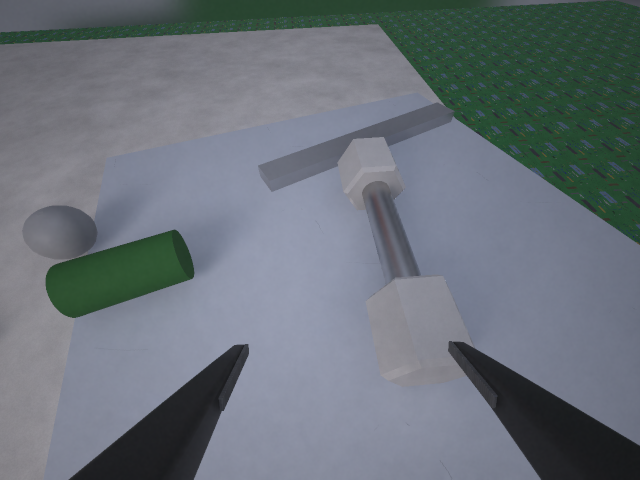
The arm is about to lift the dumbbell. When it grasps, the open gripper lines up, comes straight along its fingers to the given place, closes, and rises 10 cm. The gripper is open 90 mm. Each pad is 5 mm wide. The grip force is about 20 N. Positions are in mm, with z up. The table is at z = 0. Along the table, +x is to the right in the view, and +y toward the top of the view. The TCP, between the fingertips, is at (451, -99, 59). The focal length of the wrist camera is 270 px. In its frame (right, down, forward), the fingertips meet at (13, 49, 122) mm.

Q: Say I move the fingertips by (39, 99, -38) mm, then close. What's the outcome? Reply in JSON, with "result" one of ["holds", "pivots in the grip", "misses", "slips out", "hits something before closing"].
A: {"result": "holds"}

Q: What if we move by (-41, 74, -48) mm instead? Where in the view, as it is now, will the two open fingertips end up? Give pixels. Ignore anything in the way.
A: (225, 269) and (343, 267)

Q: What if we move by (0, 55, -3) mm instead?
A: (265, 253) and (418, 250)
